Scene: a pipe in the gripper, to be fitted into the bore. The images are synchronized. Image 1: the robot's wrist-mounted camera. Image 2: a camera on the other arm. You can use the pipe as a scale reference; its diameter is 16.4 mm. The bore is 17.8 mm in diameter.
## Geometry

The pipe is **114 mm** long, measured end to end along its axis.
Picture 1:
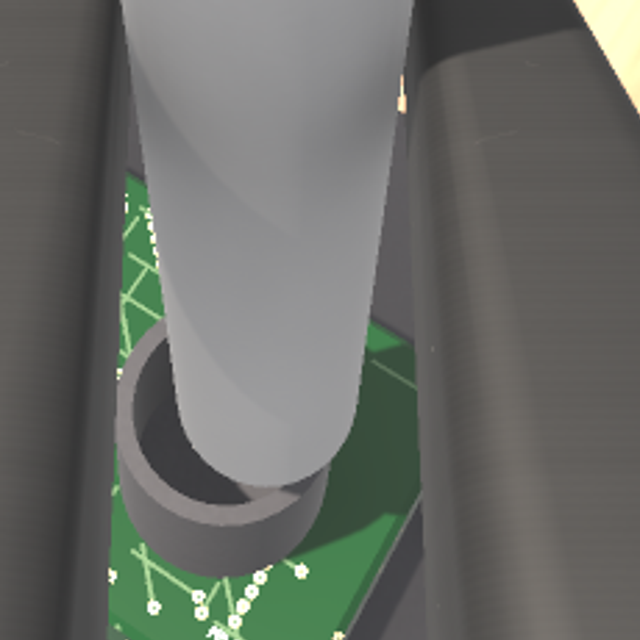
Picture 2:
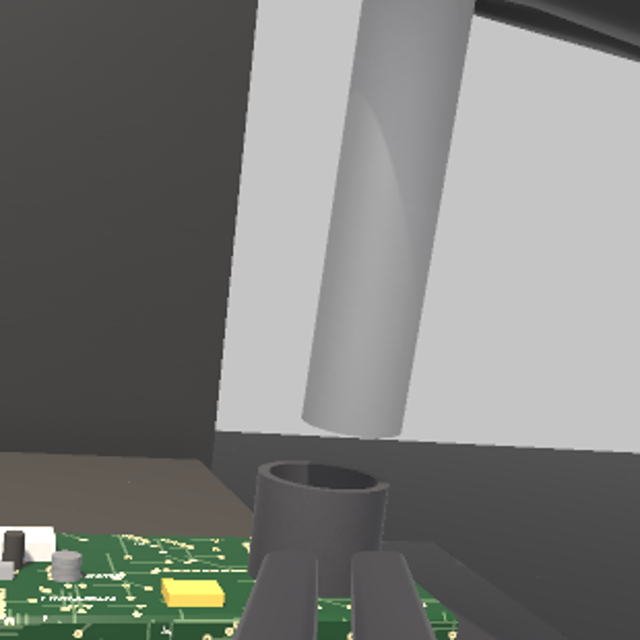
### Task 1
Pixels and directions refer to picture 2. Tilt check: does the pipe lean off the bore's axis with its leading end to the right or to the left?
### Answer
left
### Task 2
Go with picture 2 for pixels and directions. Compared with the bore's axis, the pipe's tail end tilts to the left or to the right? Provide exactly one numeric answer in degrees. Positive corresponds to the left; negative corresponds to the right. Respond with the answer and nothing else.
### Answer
-2
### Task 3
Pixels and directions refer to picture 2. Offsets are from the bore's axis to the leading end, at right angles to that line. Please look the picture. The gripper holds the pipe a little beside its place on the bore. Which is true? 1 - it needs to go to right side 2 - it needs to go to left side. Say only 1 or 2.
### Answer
2
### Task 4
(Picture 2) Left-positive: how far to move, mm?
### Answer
3.4 mm
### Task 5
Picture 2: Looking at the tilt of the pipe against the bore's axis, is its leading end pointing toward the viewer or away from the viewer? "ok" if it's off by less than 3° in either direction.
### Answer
away
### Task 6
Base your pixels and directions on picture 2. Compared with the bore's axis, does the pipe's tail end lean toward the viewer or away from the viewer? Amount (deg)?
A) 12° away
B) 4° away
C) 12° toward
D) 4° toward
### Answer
D
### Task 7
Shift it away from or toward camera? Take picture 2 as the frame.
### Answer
Toward
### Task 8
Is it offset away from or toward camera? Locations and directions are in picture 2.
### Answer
Away
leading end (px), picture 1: [267, 390]
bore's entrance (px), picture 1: [226, 406]
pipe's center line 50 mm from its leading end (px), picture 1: [267, 173]
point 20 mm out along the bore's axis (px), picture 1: [230, 324]
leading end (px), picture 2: [351, 424]
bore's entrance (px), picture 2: [323, 475]
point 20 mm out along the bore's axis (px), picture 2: [338, 353]
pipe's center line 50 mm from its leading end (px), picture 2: [402, 103]
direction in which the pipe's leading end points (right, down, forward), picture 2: [-0.15, 0.96, 0.24]
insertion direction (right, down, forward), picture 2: [-0.12, 0.98, 0.17]
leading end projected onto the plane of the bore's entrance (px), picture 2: [345, 476]
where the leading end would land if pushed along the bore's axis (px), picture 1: [264, 424]
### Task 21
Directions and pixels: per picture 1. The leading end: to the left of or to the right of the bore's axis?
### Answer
right
